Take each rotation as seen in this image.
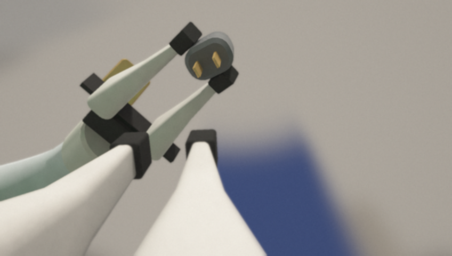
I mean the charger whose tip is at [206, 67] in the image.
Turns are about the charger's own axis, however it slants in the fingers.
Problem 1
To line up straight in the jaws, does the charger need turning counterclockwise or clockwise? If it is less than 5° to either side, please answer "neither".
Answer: counterclockwise

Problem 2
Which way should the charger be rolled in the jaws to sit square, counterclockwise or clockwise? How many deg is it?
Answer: counterclockwise, 15°
